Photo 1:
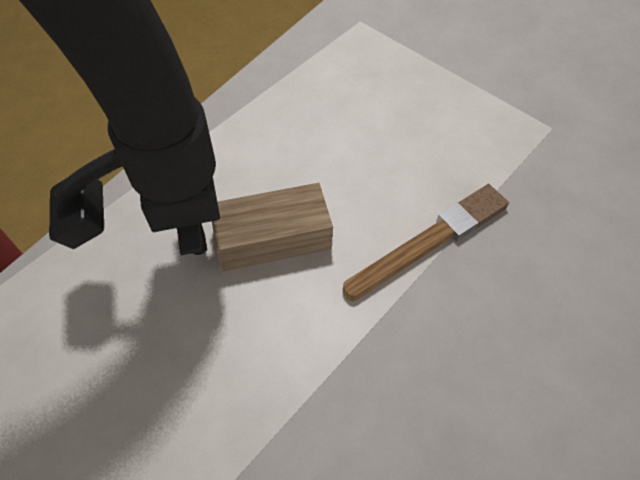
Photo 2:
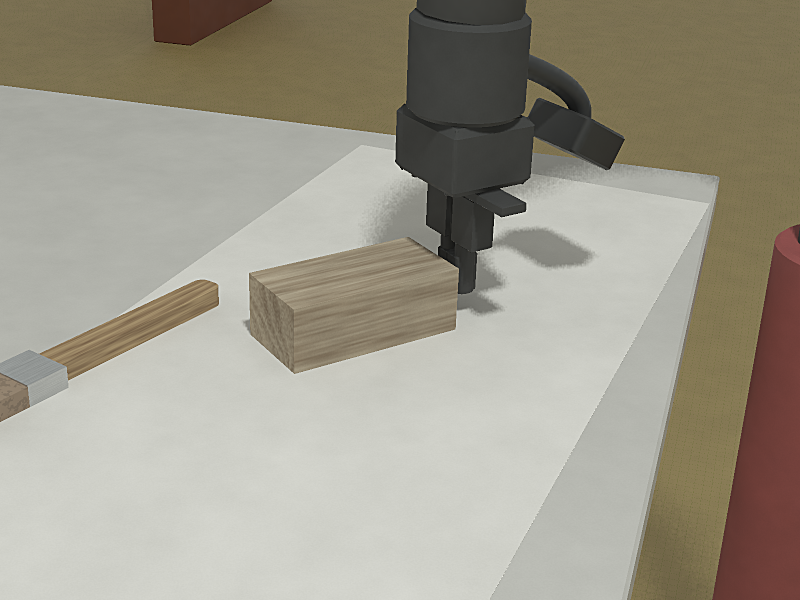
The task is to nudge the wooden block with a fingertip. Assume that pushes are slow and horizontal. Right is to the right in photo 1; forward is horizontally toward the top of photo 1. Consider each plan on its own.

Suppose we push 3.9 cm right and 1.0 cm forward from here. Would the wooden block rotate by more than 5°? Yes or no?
No

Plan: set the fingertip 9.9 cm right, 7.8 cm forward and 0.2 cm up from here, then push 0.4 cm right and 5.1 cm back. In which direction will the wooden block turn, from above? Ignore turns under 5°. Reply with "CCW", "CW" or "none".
CW

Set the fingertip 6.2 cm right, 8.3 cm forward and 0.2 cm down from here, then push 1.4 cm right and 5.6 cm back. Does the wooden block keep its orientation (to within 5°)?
No

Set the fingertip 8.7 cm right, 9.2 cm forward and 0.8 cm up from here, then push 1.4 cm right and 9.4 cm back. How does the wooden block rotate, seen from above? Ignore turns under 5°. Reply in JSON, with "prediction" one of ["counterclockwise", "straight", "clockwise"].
{"prediction": "clockwise"}

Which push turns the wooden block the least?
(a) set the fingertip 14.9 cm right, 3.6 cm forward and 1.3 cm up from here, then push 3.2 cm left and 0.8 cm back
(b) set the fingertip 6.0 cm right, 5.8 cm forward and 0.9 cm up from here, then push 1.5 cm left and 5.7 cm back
(a)

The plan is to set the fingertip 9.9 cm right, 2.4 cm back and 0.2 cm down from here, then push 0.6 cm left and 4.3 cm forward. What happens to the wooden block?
It slides, and turns counterclockwise by about 35° (seen from above).

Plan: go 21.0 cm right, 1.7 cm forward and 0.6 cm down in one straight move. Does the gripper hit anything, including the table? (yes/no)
yes

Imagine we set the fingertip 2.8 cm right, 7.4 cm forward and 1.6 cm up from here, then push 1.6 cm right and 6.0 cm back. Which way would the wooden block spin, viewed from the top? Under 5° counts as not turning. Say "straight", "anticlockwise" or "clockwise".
anticlockwise

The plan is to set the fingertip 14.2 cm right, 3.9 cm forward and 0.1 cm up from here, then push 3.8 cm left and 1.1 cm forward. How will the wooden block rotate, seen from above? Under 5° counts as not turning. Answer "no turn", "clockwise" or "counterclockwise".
counterclockwise

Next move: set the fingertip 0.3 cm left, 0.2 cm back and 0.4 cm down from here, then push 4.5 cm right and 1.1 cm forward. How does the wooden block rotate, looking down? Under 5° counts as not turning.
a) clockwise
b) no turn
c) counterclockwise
b

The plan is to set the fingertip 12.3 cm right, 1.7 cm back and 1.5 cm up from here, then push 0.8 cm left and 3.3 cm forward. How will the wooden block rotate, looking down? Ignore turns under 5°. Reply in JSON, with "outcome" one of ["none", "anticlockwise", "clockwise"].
{"outcome": "anticlockwise"}
